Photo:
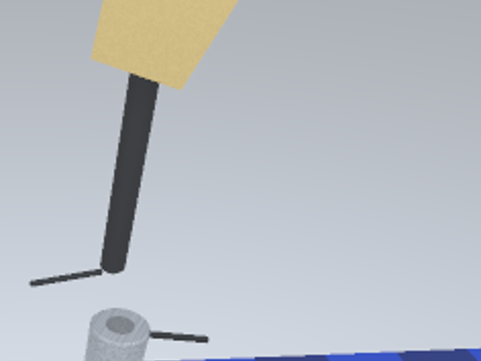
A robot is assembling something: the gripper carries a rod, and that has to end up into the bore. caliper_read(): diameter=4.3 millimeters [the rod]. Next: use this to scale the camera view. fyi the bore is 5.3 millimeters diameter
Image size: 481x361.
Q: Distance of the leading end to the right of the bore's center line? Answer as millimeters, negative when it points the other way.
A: -3
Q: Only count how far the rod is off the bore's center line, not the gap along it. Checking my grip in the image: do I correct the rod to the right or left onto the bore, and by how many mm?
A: Right, 3 mm
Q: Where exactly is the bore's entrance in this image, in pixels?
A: (120, 324)
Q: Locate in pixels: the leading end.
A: (112, 269)
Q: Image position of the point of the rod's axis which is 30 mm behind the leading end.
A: (142, 89)
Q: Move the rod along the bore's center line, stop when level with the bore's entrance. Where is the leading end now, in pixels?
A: (103, 321)
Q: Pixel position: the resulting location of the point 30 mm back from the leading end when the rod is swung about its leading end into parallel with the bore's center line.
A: (142, 89)
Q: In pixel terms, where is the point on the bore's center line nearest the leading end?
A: (130, 272)
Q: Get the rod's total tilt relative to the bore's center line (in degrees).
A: 0°
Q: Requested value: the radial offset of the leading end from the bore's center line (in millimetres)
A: 3 mm
